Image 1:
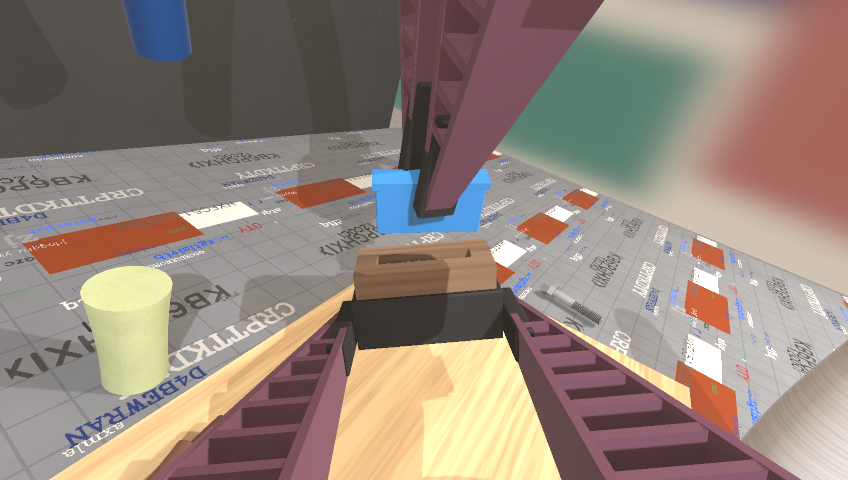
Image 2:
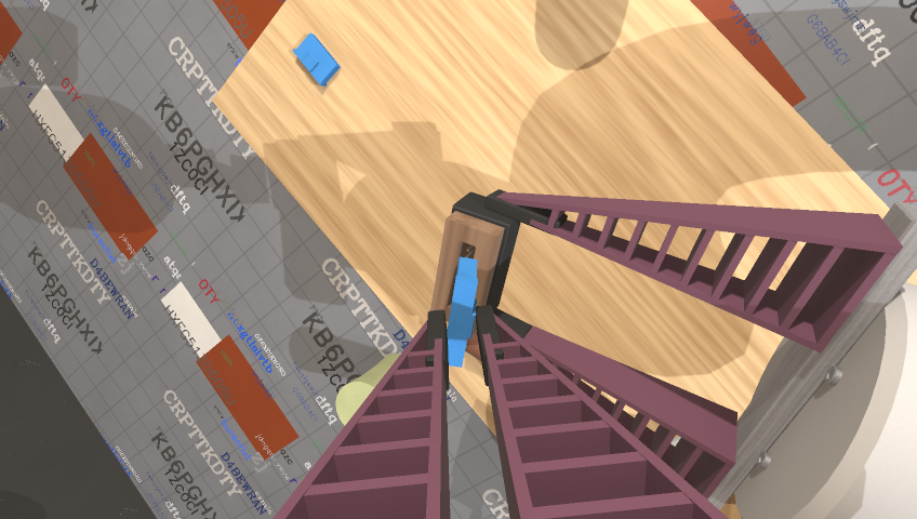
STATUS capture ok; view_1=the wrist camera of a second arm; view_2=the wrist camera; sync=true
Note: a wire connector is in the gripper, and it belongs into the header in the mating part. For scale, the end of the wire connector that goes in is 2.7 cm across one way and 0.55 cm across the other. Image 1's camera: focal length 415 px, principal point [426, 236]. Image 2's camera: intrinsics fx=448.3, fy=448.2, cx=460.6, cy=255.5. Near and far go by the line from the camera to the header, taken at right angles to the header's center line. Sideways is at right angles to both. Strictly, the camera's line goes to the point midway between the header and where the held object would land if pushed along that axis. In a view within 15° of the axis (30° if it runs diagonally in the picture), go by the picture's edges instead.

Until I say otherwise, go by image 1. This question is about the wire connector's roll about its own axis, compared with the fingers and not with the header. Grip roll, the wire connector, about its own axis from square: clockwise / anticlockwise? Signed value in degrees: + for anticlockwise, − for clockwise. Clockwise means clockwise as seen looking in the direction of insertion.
-13.4

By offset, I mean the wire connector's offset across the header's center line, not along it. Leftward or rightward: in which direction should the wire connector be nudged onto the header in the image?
Leftward

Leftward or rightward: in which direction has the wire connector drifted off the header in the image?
Rightward

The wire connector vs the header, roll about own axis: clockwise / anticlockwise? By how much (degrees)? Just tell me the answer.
Anticlockwise, 2.5 degrees

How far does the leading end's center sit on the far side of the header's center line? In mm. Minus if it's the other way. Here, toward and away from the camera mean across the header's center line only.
-5.2

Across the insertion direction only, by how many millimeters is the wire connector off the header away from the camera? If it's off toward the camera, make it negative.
-5.2 mm

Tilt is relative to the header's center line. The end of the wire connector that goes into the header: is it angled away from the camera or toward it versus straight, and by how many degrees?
Away from the camera, 20.1°

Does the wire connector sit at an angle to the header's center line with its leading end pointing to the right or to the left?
Left

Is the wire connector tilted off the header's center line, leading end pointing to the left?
Yes

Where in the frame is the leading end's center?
[427, 226]

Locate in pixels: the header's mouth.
[423, 256]

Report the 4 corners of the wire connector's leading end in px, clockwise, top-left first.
[376, 220], [474, 218], [478, 232], [376, 234]

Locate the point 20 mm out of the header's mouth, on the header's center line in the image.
[418, 190]

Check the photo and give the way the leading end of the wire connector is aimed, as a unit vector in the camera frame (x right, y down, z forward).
[-0.06, 0.72, 0.69]

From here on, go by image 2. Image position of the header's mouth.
[460, 278]

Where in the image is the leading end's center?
[461, 296]

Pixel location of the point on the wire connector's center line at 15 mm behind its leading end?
[459, 322]

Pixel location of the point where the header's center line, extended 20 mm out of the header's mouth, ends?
[433, 308]

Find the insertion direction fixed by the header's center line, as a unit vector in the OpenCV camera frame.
[0.40, -0.41, 0.82]

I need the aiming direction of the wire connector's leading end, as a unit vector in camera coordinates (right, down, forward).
[0.05, -0.40, 0.91]

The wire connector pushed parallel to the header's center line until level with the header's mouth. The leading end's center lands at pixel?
[475, 280]

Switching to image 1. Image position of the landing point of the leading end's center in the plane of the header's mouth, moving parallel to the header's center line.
[430, 264]

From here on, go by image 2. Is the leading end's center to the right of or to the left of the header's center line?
Right

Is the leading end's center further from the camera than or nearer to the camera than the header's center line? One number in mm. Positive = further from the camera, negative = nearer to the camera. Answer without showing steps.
-3.6
